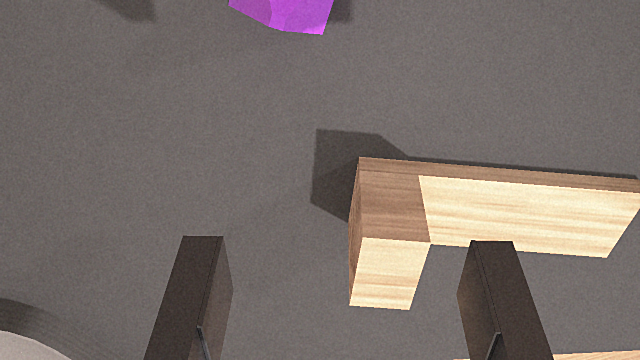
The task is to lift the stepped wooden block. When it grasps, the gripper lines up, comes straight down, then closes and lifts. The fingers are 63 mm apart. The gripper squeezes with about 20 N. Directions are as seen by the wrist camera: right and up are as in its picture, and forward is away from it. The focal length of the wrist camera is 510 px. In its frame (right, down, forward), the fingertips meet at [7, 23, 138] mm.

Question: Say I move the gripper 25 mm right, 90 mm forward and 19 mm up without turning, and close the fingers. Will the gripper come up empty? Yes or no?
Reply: No

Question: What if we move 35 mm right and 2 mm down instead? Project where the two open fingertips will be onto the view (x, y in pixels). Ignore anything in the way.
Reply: [358, 270] and [594, 274]
